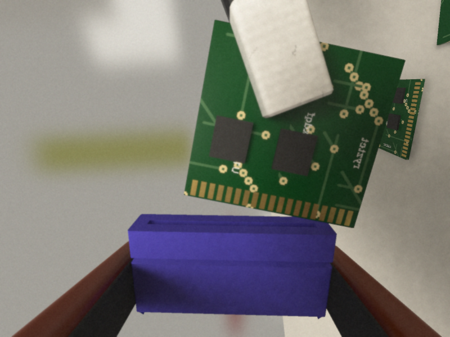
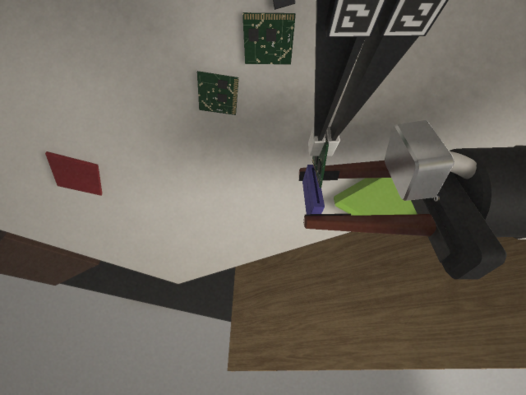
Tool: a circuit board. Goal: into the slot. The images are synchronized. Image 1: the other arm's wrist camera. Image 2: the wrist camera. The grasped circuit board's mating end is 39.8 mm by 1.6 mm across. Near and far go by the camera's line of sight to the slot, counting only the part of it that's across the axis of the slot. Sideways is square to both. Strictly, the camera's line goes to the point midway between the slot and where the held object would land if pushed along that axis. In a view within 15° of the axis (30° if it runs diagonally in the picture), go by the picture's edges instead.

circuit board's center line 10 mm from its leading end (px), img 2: (317, 163)

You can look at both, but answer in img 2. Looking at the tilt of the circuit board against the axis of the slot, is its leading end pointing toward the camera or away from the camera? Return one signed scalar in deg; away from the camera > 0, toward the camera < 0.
-8

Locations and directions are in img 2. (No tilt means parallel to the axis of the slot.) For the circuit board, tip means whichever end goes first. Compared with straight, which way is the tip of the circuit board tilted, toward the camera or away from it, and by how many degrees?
Toward the camera, 8°
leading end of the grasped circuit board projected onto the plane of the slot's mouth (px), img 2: (315, 176)
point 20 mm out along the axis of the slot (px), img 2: (321, 166)
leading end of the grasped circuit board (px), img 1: (268, 210)

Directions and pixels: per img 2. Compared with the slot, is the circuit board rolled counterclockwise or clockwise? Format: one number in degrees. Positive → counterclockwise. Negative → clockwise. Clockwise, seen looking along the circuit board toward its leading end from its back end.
0
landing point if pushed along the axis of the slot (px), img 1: (267, 225)
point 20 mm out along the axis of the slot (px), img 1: (232, 140)
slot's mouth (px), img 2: (315, 184)
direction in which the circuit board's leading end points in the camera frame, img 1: [-0.20, 0.97, 0.17]
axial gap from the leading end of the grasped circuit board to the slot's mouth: 3.9 mm
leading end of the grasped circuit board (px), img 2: (316, 173)
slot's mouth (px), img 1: (231, 223)

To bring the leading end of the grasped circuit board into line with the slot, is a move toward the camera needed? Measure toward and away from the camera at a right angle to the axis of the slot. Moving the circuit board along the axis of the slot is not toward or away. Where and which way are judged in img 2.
yes
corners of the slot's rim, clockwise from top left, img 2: (311, 167), (313, 167), (319, 203), (317, 203)

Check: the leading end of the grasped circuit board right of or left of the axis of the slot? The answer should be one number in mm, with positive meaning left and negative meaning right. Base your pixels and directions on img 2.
+2.2

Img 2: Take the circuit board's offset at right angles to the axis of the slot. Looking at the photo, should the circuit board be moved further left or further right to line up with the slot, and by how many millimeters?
Further right, 2.2 mm

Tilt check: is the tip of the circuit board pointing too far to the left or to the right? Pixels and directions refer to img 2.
right

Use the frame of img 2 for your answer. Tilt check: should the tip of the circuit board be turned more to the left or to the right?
left
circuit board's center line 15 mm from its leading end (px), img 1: (284, 147)

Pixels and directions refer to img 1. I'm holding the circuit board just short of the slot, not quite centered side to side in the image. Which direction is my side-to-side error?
Rightward.
